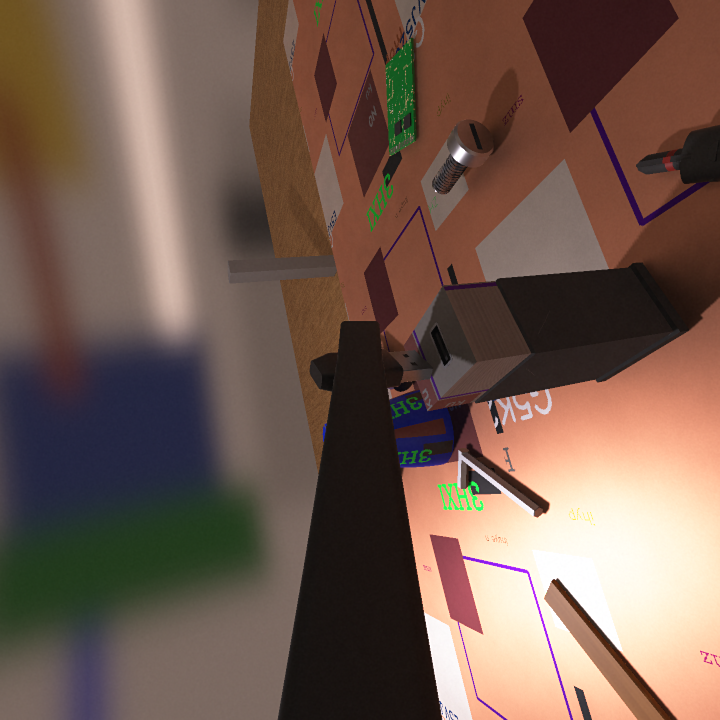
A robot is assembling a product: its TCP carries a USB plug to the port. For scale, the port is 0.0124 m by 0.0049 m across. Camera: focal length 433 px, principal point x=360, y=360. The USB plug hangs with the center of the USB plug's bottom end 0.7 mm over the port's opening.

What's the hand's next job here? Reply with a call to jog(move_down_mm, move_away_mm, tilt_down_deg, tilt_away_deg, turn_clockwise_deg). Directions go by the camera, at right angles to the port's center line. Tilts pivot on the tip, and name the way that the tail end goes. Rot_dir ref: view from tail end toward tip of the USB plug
jog(-5.2, -12.2, 3, 7, 30)
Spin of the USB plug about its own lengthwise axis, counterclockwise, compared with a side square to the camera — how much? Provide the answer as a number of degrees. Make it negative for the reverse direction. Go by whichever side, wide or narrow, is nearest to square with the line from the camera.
-34
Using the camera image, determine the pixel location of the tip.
x=422, y=364
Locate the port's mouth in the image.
x=440, y=345
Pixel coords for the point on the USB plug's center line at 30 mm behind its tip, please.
x=341, y=372
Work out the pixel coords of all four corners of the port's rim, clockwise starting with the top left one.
x=436, y=324, x=451, y=359, x=444, y=366, x=430, y=332
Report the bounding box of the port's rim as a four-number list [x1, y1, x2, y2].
[430, 324, 451, 366]
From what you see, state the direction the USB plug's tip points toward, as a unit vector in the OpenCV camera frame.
[0.89, -0.07, 0.45]
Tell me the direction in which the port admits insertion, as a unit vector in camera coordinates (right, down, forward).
[0.93, -0.13, 0.34]
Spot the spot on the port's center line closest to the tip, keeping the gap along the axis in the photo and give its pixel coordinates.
x=438, y=345
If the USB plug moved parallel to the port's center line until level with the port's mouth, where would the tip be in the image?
x=424, y=364
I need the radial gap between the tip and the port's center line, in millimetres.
13.3 mm
